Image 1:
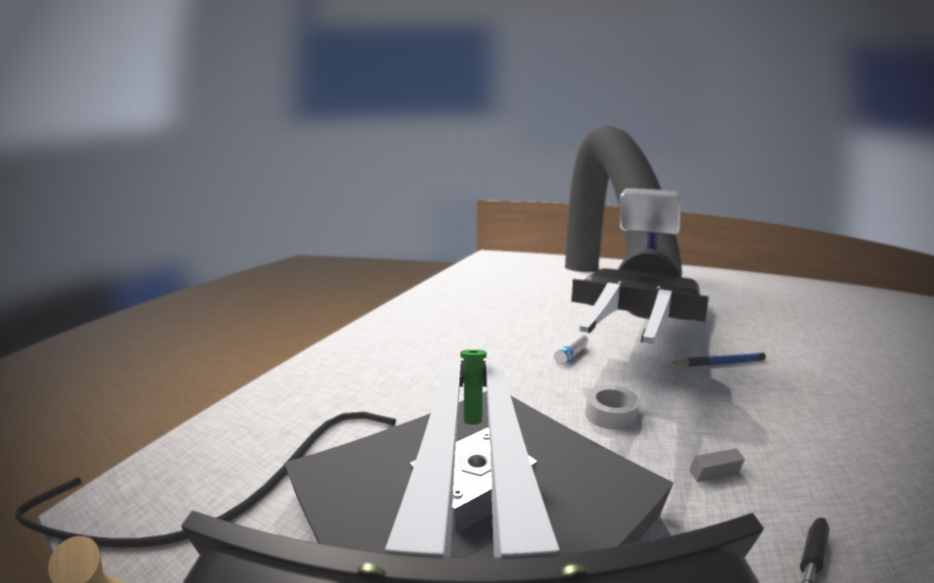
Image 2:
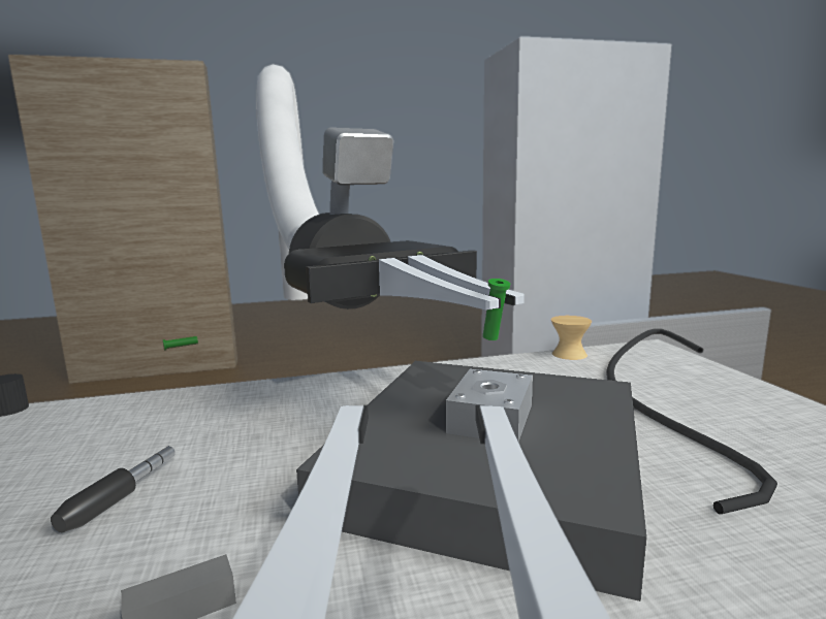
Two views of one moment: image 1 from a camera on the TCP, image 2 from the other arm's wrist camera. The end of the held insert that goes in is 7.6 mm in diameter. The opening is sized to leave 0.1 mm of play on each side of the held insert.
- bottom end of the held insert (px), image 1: [472, 421]
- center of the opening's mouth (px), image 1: [477, 460]
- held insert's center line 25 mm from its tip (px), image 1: [473, 361]
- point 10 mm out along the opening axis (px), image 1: [477, 443]
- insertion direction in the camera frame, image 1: [0.00, 0.96, 0.27]
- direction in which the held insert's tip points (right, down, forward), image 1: [-0.01, 1.00, 0.05]
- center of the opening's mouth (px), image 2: [489, 385]
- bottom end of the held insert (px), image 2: [490, 337]
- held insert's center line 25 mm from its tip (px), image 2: [498, 289]
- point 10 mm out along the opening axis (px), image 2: [489, 366]
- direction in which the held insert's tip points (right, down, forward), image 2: [-0.09, 0.91, 0.41]
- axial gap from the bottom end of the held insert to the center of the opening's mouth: 24.1 mm
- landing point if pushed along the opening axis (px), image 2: [489, 383]
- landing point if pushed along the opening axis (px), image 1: [472, 464]
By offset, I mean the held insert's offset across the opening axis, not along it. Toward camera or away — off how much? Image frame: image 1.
2.7 mm toward the camera.
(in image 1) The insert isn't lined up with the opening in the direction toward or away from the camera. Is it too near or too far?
Too near
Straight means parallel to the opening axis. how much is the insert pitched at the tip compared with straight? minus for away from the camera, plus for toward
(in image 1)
+13°
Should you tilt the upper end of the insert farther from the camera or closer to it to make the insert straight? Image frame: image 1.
closer
